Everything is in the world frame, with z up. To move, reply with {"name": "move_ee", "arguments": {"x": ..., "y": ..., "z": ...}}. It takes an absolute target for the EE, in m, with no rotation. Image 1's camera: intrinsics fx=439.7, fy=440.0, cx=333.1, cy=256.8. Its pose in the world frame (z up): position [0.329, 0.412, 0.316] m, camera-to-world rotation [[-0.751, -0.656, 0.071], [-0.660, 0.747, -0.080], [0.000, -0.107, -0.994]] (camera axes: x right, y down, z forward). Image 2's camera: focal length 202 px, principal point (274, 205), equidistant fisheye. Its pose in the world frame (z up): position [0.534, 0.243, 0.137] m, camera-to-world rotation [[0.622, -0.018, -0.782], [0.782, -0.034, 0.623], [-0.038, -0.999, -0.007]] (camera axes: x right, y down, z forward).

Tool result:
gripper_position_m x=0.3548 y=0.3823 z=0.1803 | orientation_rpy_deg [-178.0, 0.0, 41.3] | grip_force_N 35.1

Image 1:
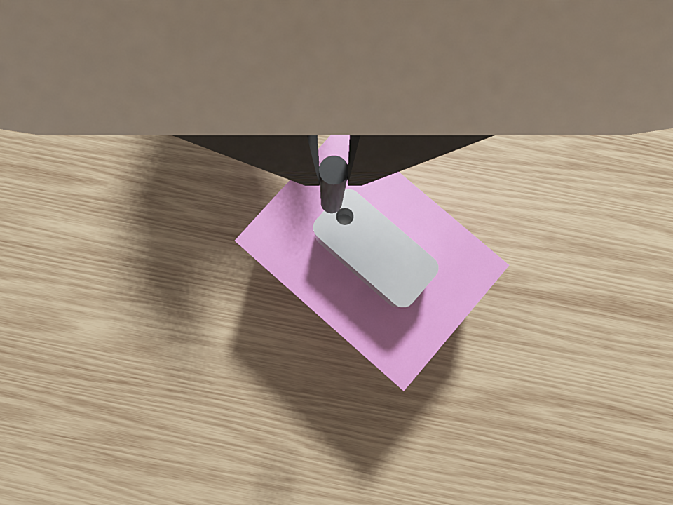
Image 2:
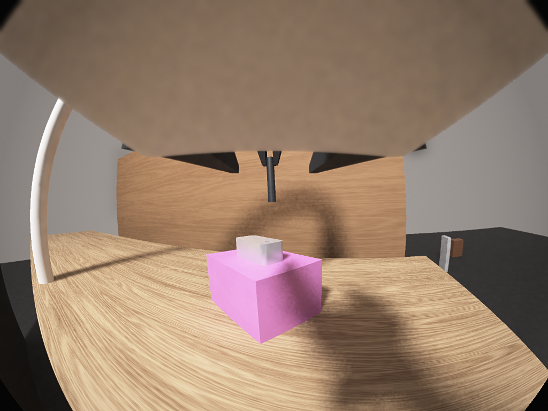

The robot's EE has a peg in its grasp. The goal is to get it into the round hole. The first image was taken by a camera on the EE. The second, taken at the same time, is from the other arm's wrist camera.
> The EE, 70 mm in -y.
{"name": "move_ee", "arguments": {"x": 0.3548, "y": 0.3123, "z": 0.1803}}
